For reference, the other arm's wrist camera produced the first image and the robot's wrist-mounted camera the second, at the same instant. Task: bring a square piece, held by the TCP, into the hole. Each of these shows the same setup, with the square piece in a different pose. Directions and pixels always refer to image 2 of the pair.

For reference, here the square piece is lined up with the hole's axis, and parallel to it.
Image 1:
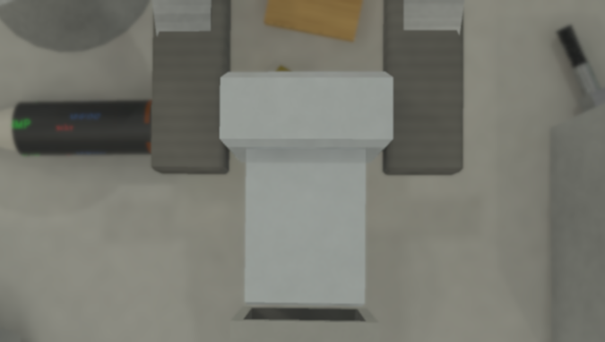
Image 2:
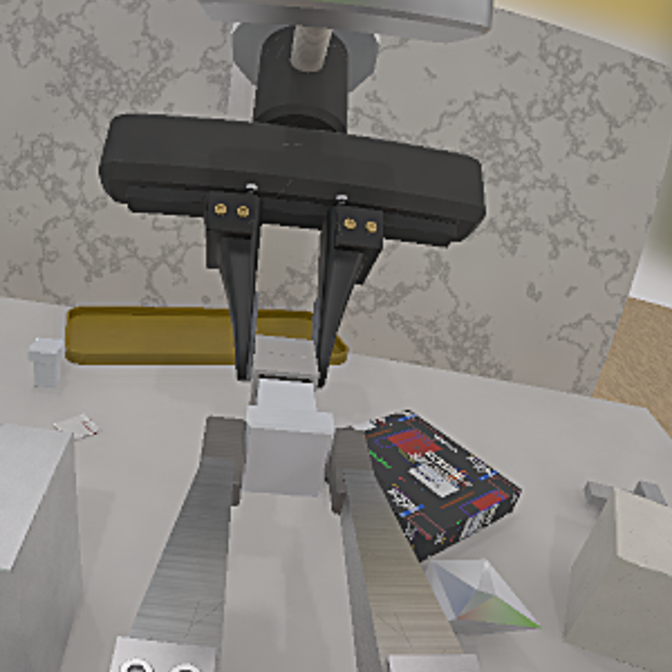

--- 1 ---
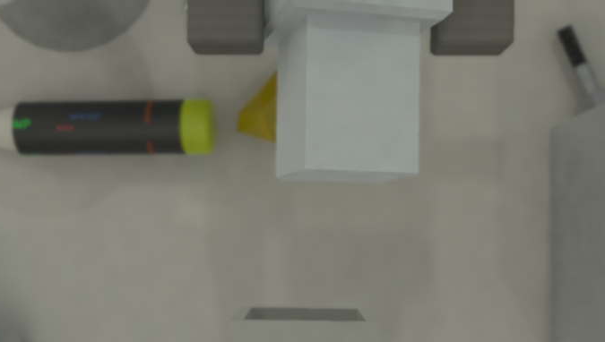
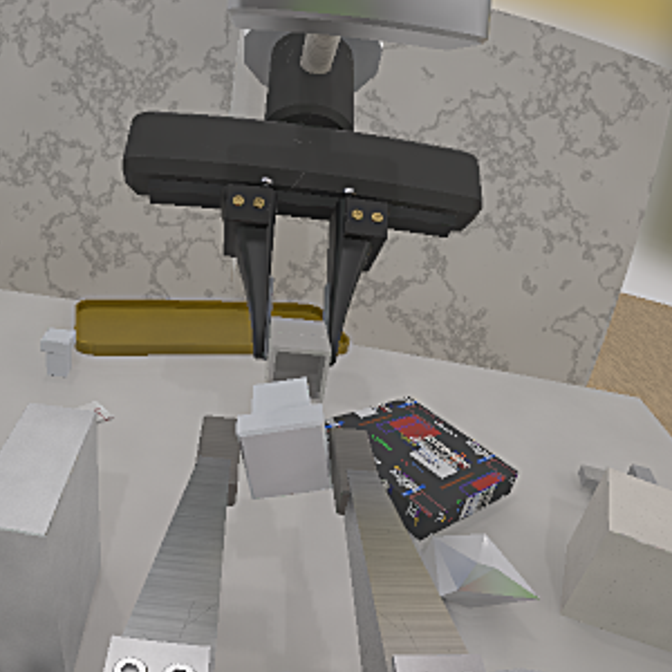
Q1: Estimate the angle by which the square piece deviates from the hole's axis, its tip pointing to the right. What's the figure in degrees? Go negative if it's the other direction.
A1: 0
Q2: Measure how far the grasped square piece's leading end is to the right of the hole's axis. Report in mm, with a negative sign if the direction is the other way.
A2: -5.5
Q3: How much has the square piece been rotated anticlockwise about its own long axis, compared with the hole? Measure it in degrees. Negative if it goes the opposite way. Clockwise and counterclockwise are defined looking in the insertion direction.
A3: 16
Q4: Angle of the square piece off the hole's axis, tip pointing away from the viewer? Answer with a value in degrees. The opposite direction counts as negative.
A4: 0
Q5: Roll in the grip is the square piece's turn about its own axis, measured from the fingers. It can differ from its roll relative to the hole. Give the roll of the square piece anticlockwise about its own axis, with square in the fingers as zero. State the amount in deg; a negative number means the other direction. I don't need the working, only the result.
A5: 16
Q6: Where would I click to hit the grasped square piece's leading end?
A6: (283, 403)
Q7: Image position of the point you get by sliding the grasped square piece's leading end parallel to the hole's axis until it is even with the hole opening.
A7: (282, 373)
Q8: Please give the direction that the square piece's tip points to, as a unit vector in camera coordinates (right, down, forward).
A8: [0.00, -0.47, 0.88]

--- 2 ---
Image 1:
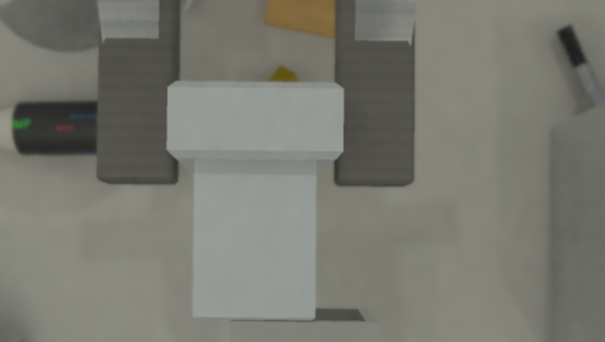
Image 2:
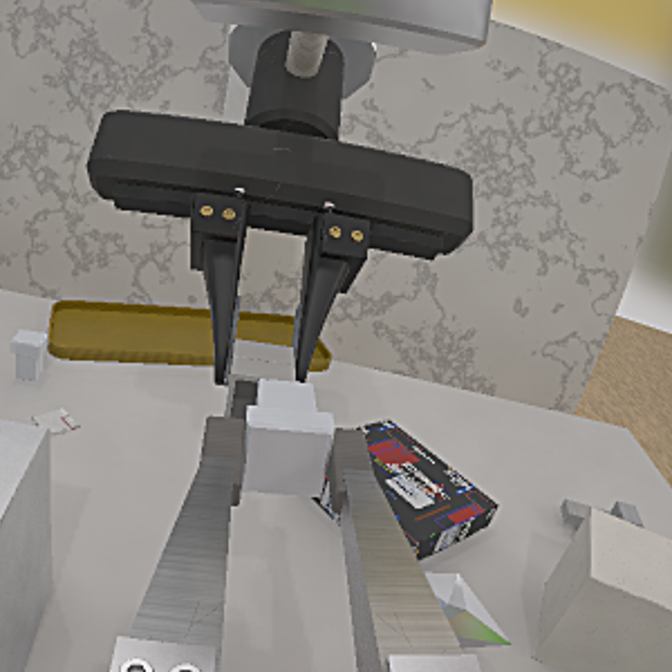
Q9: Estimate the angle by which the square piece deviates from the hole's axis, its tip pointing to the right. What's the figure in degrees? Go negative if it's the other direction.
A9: 0
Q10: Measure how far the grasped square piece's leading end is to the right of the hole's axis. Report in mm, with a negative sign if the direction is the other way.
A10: 7.7
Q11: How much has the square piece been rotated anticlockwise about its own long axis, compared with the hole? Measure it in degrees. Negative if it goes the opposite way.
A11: 3
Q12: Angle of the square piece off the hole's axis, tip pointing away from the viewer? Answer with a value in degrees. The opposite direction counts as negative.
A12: 0
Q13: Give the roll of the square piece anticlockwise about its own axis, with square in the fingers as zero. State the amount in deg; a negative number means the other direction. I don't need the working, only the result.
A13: 0
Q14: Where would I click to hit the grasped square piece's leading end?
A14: (282, 403)
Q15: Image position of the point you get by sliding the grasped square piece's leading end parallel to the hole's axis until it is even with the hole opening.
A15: (282, 403)
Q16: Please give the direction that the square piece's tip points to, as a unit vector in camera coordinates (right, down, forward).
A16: [0.00, -0.47, 0.88]

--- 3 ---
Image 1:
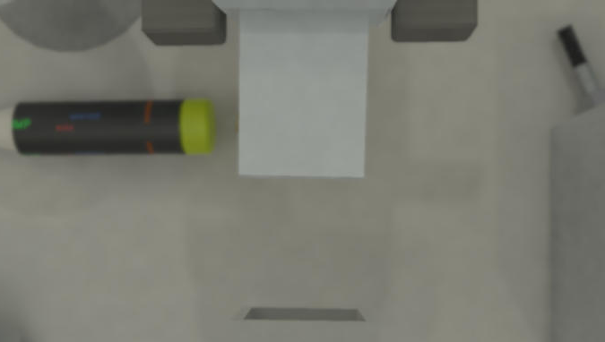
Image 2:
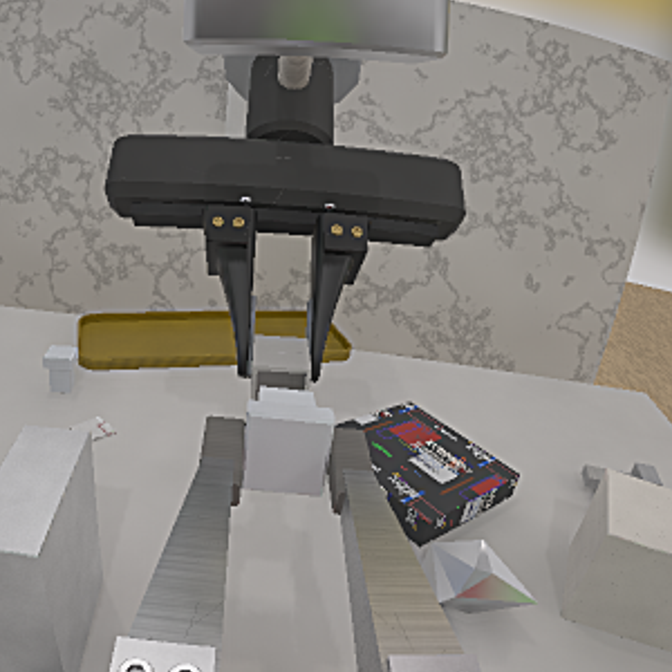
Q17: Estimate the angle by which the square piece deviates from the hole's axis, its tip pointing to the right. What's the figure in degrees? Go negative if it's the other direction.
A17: 0
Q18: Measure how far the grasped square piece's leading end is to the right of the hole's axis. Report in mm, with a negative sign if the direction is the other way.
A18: 0.8
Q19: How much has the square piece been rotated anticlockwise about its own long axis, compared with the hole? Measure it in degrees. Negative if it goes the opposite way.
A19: -2
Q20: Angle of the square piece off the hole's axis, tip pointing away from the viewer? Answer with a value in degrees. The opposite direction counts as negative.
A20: 10
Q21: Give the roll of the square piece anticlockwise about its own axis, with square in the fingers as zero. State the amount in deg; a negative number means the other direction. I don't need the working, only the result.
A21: 0
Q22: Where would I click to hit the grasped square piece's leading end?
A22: (283, 413)
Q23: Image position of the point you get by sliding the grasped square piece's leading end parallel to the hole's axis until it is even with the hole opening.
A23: (281, 382)
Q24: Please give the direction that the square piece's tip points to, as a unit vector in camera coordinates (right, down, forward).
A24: [0.00, -0.31, 0.95]

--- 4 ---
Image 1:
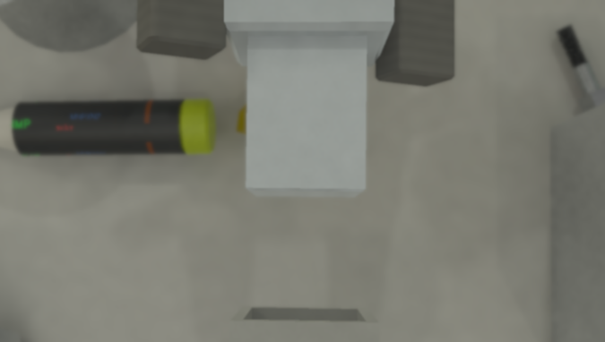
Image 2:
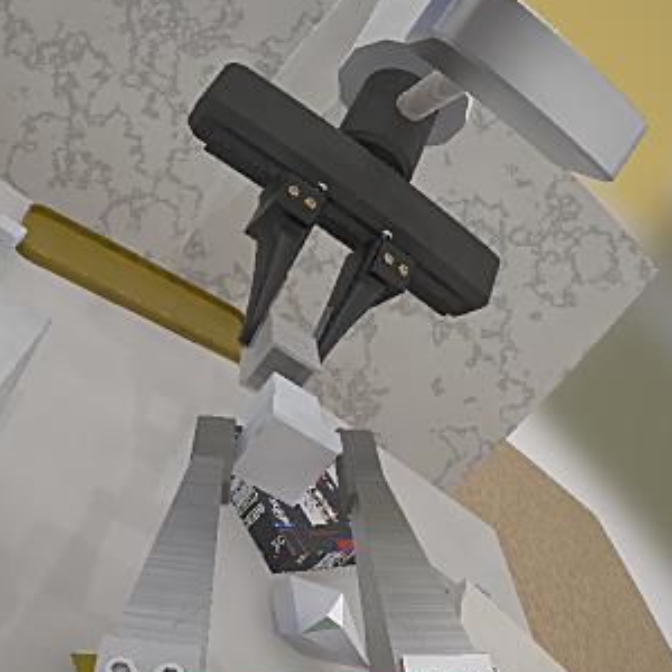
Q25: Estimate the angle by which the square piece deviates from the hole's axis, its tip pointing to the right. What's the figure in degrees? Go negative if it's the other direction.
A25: 0
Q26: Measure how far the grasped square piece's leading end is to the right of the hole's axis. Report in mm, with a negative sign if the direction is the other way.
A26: 0.0
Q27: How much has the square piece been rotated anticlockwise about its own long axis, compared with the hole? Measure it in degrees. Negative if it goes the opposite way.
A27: 0
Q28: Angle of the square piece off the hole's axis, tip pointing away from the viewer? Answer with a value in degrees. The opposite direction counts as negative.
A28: 0
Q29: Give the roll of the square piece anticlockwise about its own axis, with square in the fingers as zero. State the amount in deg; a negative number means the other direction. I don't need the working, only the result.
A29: -28
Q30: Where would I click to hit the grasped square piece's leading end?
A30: (280, 403)
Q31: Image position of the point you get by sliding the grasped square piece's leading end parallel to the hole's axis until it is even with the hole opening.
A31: (279, 377)
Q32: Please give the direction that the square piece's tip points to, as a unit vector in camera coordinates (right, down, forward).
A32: [0.00, -0.46, 0.89]

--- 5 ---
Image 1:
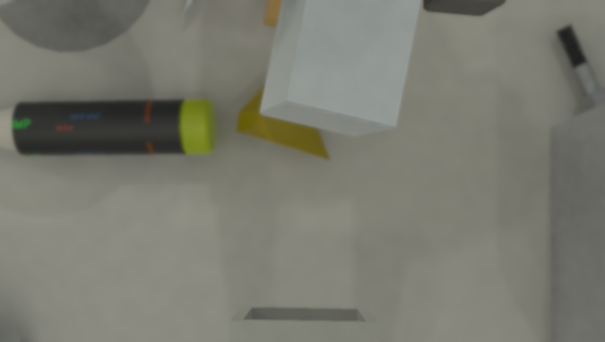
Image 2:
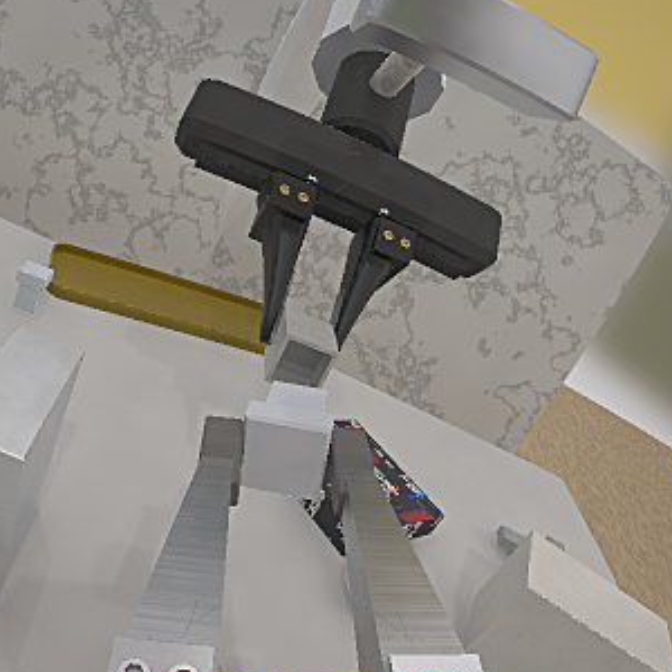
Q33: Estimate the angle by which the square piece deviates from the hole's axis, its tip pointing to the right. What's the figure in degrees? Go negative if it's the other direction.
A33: 9
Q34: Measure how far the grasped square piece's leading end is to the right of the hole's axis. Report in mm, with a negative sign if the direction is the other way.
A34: -2.9
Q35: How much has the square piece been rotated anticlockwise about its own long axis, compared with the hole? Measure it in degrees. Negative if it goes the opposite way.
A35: 17
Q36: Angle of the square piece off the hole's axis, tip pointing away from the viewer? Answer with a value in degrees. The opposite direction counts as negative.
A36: 6
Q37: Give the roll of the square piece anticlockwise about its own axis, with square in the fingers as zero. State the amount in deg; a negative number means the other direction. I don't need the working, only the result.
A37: 0
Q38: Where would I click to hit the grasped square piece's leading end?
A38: (297, 408)
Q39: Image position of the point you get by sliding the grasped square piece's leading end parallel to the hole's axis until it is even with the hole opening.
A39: (293, 366)
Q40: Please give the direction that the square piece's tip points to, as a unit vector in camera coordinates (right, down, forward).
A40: [0.17, -0.39, 0.90]
